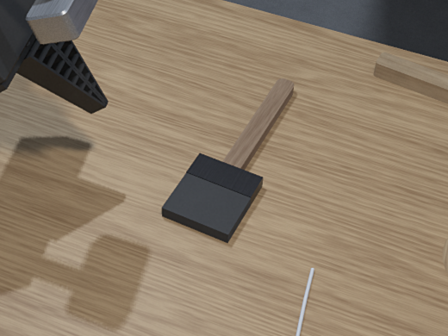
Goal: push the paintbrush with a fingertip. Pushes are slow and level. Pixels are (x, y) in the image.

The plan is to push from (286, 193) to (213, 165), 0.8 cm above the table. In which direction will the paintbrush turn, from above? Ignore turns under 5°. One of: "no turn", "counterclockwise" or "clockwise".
clockwise
